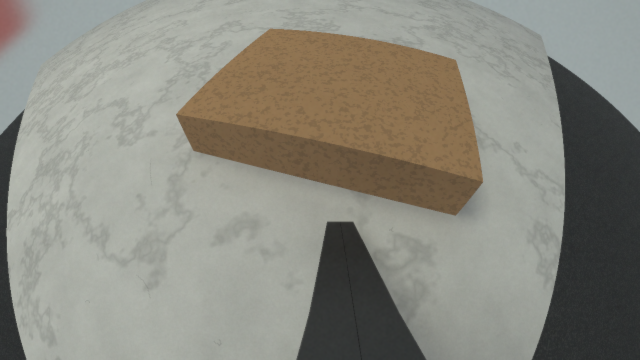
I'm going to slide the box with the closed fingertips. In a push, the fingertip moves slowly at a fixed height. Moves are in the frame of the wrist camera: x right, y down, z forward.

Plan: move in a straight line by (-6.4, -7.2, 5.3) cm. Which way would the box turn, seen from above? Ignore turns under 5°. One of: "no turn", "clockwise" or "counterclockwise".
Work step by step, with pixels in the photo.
The push goes from (339, 227) to (245, 114).
In the photo, it goes mostly up.
The center of mass is at (341, 91). Projected to the push's height, it's at (340, 101).
The push's line passes left of the center of mass.
Pushing up, left of the center of mass, turns it clockwise.
Answer: clockwise

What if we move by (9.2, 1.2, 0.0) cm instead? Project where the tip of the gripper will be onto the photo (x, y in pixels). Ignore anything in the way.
(490, 240)
